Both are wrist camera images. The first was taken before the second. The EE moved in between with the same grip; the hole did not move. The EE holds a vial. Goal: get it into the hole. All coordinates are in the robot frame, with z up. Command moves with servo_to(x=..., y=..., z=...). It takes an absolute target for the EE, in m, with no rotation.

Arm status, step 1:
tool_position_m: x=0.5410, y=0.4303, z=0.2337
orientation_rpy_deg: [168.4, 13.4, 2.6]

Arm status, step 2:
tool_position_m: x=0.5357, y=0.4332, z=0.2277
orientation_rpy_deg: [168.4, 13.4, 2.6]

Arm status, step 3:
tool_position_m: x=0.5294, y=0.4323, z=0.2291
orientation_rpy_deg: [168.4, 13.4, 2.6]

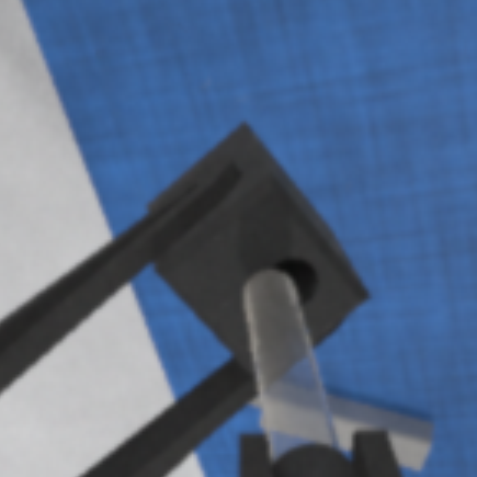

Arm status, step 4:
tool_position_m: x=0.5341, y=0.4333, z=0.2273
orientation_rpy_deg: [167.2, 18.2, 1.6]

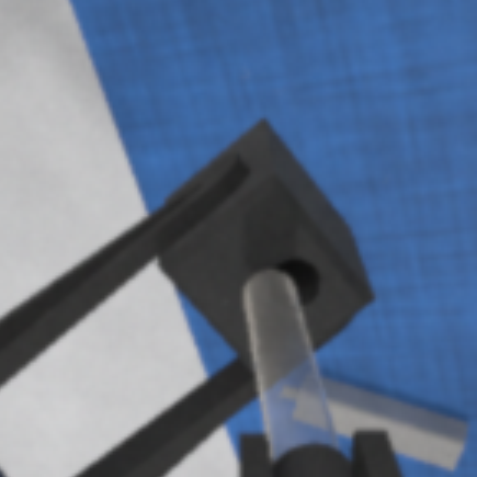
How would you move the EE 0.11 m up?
servo_to(x=0.5341, y=0.4333, z=0.3373)

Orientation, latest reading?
[167.2, 18.2, 1.6]
